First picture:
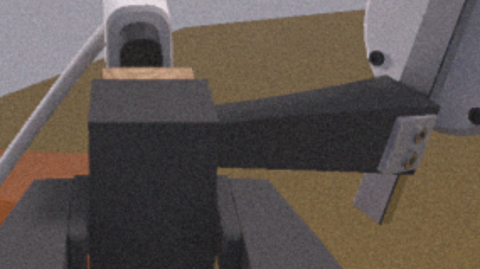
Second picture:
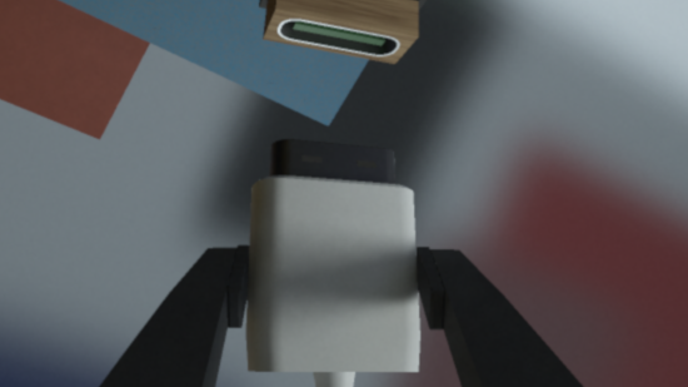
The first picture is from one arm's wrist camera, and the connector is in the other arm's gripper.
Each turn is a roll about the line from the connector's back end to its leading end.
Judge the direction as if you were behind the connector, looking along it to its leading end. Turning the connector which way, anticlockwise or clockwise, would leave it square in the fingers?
Anticlockwise
